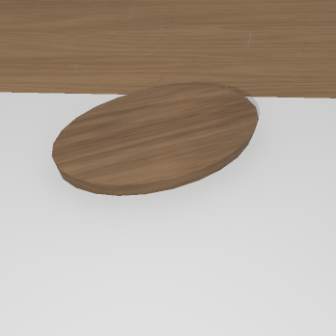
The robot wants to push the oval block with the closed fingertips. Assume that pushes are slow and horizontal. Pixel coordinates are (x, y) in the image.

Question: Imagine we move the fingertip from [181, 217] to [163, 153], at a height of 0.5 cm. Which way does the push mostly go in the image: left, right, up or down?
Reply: up

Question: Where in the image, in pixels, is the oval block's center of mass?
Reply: [156, 137]

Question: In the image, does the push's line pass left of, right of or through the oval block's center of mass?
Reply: Through it

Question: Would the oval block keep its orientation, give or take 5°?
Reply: Yes
